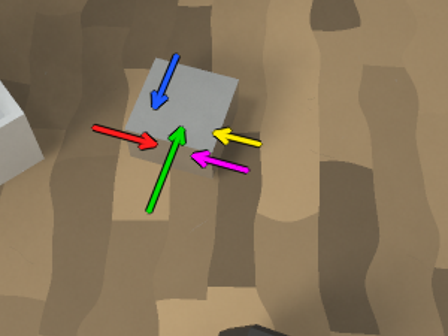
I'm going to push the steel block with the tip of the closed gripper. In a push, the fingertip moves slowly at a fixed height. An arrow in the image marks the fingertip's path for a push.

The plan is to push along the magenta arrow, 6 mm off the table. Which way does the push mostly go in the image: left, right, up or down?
left

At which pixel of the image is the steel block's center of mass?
(184, 118)

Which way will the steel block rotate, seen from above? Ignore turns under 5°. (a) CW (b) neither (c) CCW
a
